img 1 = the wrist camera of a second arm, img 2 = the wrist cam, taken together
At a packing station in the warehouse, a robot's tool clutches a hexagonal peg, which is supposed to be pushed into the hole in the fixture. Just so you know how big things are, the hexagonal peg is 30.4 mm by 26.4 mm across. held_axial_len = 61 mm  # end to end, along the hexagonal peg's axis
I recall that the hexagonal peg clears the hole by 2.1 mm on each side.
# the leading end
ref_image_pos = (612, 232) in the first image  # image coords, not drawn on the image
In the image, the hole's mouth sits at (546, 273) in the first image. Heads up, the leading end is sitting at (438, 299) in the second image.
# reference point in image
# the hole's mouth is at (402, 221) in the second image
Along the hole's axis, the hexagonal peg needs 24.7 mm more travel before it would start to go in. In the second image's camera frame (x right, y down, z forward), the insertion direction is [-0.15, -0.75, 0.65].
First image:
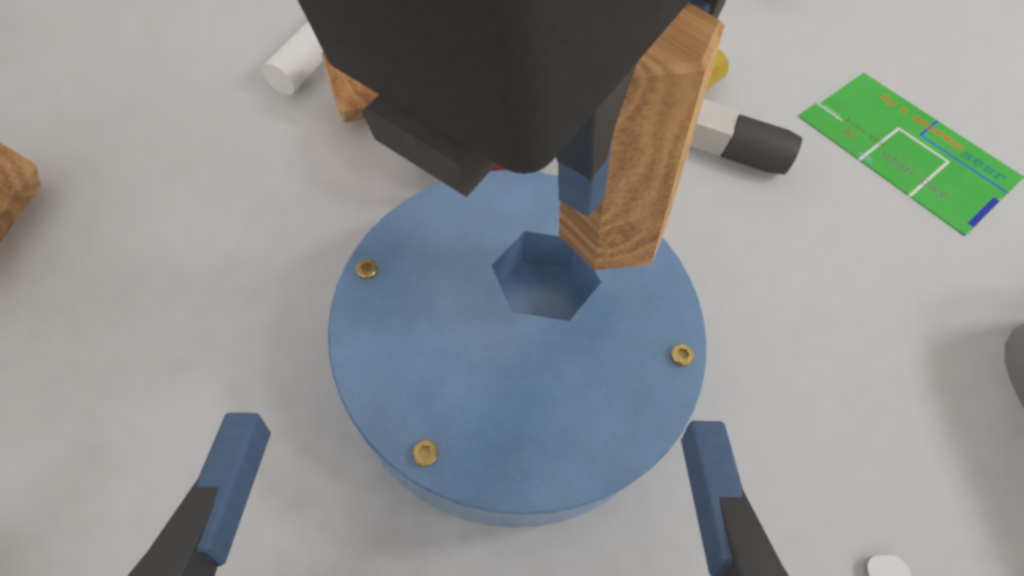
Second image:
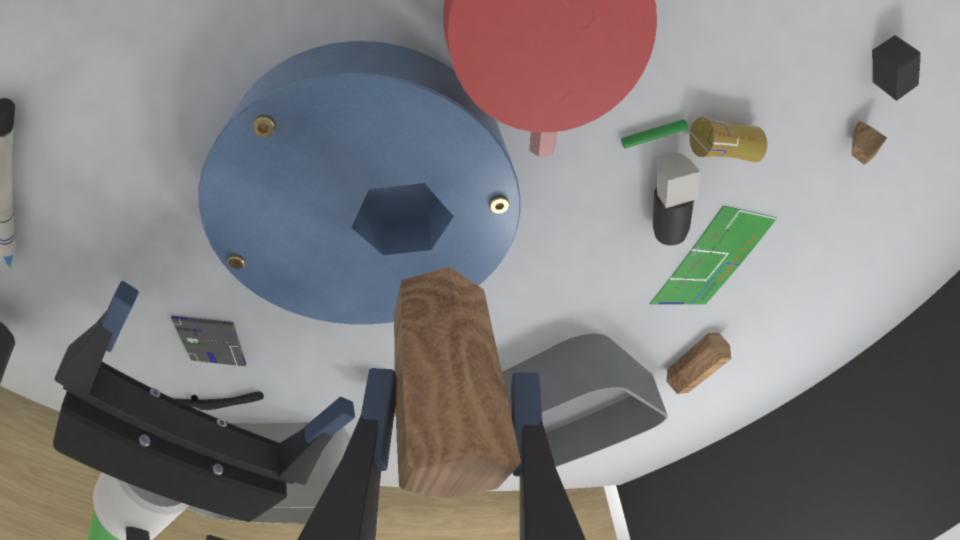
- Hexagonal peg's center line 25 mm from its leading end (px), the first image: (623, 166)
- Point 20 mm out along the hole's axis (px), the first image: (554, 238)
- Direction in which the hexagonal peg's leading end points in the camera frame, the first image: [0.05, 0.56, 0.83]
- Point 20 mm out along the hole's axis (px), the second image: (403, 265)
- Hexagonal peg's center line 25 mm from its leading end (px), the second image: (444, 362)
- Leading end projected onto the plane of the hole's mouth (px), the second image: (432, 245)
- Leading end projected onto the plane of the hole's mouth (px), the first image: (595, 276)

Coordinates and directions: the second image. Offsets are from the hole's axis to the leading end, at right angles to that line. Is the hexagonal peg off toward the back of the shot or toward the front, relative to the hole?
Toward the back

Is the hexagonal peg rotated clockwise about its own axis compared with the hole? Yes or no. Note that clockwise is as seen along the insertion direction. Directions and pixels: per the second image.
No

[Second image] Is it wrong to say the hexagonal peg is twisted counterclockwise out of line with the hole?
No

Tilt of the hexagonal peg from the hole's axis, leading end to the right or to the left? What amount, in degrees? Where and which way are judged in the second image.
1° right

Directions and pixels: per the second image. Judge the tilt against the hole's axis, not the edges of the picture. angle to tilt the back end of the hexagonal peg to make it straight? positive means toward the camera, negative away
-7°

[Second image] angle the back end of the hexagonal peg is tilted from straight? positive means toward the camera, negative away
+7°

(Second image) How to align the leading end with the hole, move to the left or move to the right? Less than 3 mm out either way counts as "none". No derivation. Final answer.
Left

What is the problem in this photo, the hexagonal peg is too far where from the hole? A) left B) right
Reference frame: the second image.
B
